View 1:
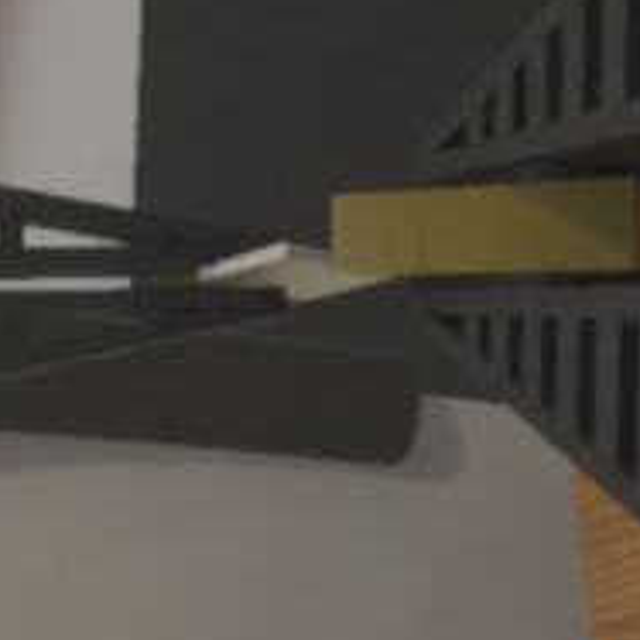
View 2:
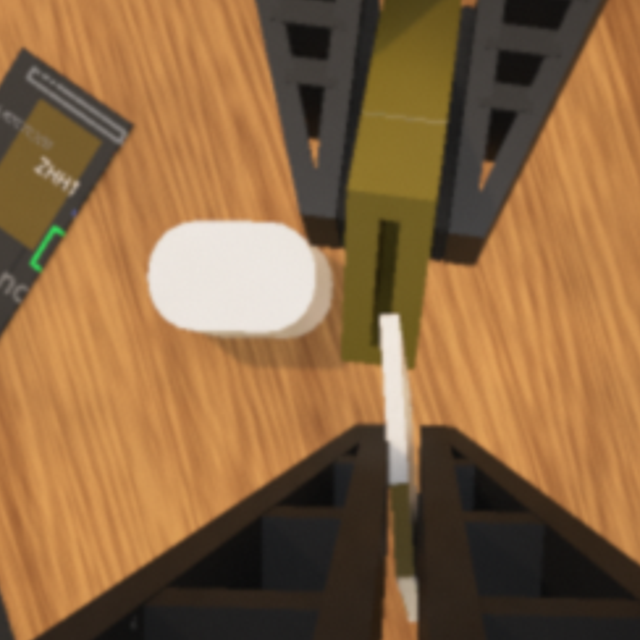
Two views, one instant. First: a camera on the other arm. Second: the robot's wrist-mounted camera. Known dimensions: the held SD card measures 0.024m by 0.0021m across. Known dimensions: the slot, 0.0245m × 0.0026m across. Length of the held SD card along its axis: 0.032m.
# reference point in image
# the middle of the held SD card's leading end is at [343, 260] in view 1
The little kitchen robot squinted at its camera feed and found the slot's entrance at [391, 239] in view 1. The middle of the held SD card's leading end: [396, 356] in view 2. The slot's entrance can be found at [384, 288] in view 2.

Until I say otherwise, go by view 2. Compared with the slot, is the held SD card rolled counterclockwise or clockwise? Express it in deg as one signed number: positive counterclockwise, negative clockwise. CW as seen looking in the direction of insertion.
8
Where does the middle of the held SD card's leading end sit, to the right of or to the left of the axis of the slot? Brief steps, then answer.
Leading end at [396, 356], slot at [384, 288]
Gap along the axis ≈ 9.4 mm
Pushed straight in, it lands at [404, 301]
Its miss has a component of 21.8 px right
Scale that way ≈ 7.58 px/mm
Offset = 21.8 / 7.58 = 2.9 mm
Final answer: Right
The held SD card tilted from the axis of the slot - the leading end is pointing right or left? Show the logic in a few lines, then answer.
Leading end at [396, 356]
30 mm back along its center line: [410, 584]
If it were straight, that would be at [368, 561]
The difference has a component of 47.0 px right
At about 8.56 px/mm, that's 47.0 / 8.56 = 5.5 mm
Its back end leans asin(5.5 / 30) = 11° that way, so its leading end points left
Final answer: Left
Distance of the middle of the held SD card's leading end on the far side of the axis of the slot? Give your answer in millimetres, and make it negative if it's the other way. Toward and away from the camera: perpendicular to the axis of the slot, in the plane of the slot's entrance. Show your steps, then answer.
View 2: leading end at [396, 356], slot at [384, 288]
View 1: leading end at [343, 260], slot at [391, 239]
Let g be the gap along the axis, d the offset away from view 2's camera, and s the offset to the right in view 2
s ≈ 2.9 mm
In view 2 it looks 8.3 mm out along the axis: 0.74 g + 0.67 d - 0.01 s = 8.3
In view 1 it looks 7.3 mm out along the axis: 0.87 g - 0.48 d + 0.01 s = 7.3
Solving: g = 9.5 mm, d = 2.0 mm
Final answer: 2.0
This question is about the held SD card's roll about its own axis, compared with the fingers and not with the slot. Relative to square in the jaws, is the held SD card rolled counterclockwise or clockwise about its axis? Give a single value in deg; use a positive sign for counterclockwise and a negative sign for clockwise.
4
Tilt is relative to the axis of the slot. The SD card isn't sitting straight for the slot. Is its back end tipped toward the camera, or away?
Away
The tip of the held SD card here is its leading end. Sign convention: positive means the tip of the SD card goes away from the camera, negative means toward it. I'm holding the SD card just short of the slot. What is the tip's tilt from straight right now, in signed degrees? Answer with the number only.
-13
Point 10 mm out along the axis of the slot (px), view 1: [333, 241]
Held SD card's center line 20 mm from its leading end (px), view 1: [259, 284]
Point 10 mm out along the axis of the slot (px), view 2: [375, 347]
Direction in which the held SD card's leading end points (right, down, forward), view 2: [-0.06, -0.95, 0.32]
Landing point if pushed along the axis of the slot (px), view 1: [397, 259]
